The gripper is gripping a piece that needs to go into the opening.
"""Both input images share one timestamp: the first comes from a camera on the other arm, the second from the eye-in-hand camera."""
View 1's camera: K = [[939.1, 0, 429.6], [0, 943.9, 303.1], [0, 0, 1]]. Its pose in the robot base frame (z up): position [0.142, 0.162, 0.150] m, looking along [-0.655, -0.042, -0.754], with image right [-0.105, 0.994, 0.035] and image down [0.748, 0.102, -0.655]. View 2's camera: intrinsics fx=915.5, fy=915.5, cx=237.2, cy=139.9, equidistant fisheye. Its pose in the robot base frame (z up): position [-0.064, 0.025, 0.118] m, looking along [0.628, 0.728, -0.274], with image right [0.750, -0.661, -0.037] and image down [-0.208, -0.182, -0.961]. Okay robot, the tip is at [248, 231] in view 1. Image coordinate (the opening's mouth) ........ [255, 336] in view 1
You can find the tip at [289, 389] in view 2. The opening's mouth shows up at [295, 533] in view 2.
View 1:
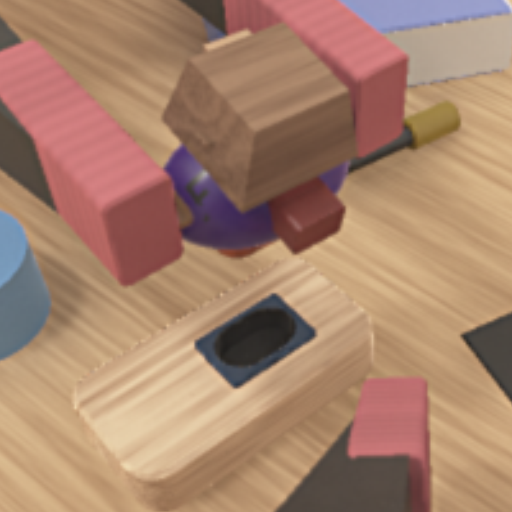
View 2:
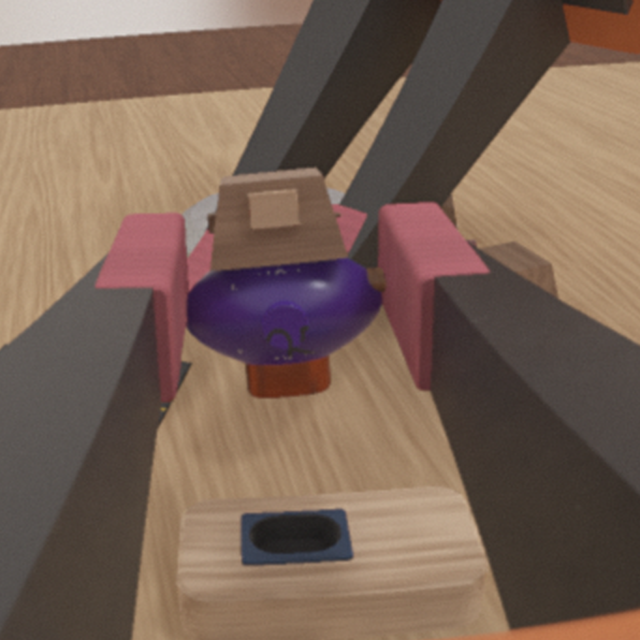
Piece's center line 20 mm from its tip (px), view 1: [259, 154]
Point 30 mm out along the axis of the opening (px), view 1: [237, 227]
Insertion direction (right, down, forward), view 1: [-0.04, 0.66, 0.75]
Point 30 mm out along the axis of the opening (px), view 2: [294, 400]
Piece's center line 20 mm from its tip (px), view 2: [279, 276]
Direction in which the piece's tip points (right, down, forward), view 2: [0.10, 0.99, 0.04]
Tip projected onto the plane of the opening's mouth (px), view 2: [291, 524]
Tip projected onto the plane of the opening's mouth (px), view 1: [266, 342]

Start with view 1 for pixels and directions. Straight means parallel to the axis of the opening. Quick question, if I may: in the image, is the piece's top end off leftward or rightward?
It is off 10° rightward.

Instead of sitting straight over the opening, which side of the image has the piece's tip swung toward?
Left

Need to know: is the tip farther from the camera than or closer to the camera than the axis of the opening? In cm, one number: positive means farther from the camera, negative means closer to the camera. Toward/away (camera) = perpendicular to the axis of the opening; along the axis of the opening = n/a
-0.21

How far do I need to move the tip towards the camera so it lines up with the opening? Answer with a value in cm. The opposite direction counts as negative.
-0.21

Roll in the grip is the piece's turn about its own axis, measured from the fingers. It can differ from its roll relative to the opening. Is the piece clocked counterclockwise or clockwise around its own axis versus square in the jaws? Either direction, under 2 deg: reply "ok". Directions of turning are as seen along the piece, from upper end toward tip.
ok

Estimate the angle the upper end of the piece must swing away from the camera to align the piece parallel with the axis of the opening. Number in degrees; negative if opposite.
10

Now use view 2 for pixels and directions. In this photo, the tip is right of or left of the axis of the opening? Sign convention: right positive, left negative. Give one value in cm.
-0.07

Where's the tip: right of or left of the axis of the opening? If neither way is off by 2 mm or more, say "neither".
neither
